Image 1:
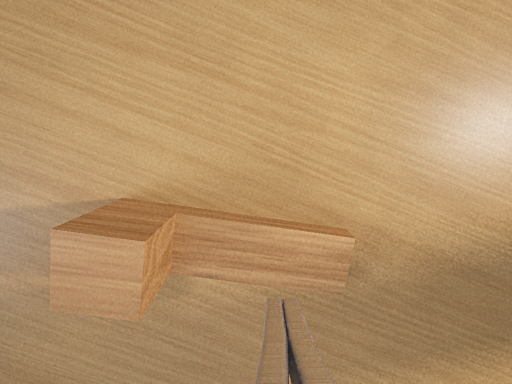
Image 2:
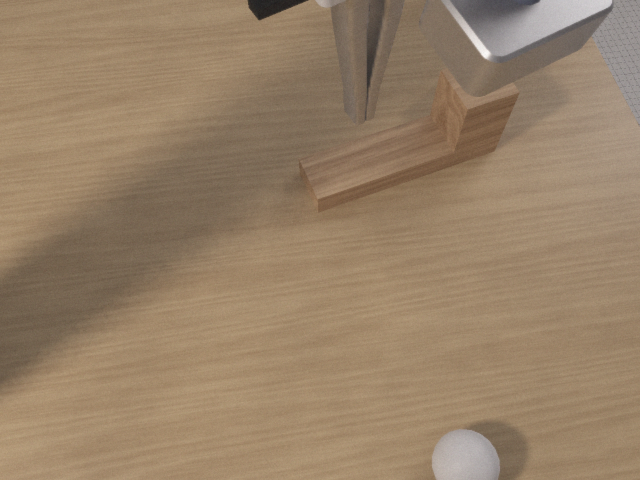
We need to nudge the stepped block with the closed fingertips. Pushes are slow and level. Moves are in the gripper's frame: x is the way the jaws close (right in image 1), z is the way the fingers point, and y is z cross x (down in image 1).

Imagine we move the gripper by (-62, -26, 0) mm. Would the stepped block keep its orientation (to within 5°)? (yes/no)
yes

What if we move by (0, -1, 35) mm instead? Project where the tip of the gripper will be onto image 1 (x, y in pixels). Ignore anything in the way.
(276, 274)

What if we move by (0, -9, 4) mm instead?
(281, 289)

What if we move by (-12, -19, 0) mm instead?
(254, 274)

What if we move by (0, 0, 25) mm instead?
(277, 284)

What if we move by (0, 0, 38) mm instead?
(276, 273)
